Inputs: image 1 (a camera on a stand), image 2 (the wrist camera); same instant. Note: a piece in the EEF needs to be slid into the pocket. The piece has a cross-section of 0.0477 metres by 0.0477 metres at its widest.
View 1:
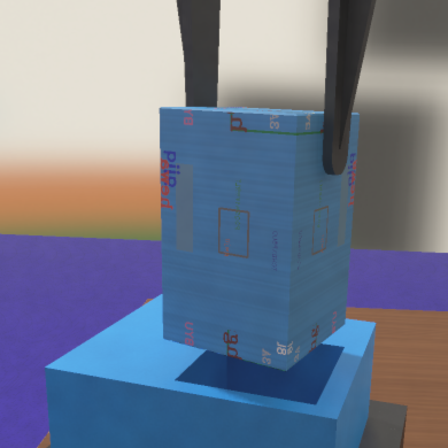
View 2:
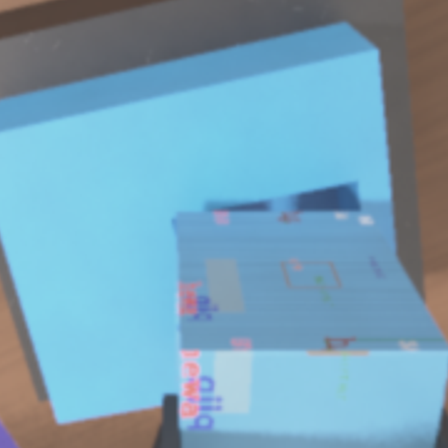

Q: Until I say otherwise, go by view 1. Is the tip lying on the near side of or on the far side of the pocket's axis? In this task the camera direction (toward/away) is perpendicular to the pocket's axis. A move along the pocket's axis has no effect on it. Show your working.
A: View 1: tip at x=258, y=331, pocket at x=265, y=362
View 2: tip at x=266, y=299, pocket at x=276, y=285
Let g be the gap along the axis, d the offset away from view 1's camera, and s the offset to the right in view 1
s ≈ -3.1 mm
In view 1 it looks 10.7 mm out along the axis: 0.91 g + 0.42 d = 10.7
In view 2 it looks 2.8 mm out along the axis: 0.4 g - 0.89 d - 0.19 s = 2.8
Solving: g = 10.7 mm, d = 2.3 mm
=> Far side
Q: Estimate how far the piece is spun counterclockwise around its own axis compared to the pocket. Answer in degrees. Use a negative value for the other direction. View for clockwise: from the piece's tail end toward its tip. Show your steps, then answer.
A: Across its tip, its midline runs from x=203, y=318 to x=318, y=346
Matched to the pocket, that would run from x=197, y=323 to x=323, y=341
So it's rolled about 12° clockwise
=> -12
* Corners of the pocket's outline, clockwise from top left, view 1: x=174, y=380, x=227, y=329, x=344, y=346, x=316, y=405
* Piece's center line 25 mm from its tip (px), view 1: x=260, y=265
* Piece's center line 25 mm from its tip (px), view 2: x=276, y=341
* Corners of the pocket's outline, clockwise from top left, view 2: x=171, y=218, x=357, y=180, x=375, y=347, x=205, y=377
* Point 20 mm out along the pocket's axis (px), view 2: x=285, y=316
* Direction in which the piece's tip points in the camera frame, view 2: [0.02, -0.49, 0.87]
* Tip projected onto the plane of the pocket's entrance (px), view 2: x=262, y=283
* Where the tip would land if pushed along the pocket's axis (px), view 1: x=257, y=359
